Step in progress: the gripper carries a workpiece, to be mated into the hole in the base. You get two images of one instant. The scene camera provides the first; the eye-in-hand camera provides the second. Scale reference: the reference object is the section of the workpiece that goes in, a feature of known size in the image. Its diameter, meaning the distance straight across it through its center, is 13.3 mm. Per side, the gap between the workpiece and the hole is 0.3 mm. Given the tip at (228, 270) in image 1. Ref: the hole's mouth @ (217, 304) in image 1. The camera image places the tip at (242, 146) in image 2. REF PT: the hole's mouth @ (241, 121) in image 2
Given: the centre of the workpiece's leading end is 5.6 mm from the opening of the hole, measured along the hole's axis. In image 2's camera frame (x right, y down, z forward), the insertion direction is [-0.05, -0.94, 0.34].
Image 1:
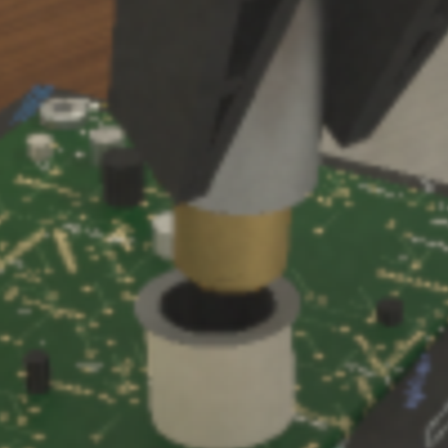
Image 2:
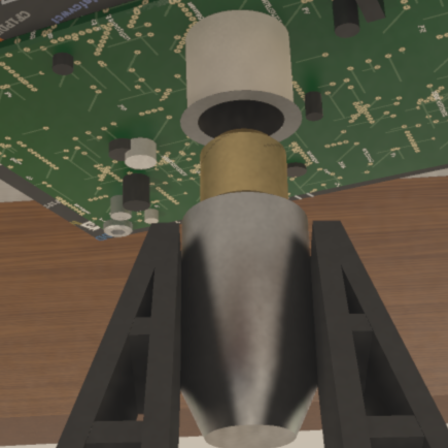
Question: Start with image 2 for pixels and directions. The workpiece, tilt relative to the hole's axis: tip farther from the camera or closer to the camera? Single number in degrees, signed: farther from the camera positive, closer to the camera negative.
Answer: 7

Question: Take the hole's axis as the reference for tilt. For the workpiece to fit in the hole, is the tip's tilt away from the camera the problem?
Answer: Yes

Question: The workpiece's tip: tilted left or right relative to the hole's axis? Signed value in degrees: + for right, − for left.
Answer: 1

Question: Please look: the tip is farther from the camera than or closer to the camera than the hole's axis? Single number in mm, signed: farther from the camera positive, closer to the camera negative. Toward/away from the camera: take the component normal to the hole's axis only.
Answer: -2.4

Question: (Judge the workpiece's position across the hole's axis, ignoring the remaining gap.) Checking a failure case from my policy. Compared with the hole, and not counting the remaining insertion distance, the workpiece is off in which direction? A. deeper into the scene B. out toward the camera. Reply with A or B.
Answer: B
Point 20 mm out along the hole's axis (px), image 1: (210, 152)
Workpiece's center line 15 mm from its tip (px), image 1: (235, 160)
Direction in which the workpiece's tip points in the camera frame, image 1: [-0.14, 0.77, 0.62]
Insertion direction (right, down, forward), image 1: [-0.04, 0.82, 0.57]
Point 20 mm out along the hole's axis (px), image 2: (247, 237)
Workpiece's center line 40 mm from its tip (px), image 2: (249, 392)
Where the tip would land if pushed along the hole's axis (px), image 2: (241, 114)
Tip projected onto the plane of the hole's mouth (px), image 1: (230, 312)

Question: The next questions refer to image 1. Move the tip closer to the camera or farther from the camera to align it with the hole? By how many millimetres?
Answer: Farther, 2.0 mm

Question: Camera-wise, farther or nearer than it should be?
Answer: Nearer

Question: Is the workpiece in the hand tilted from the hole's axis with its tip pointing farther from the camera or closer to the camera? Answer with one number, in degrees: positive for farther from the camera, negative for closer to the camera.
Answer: 5

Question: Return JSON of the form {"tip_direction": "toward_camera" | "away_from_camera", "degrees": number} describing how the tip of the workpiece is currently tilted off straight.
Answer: {"tip_direction": "away_from_camera", "degrees": 5}
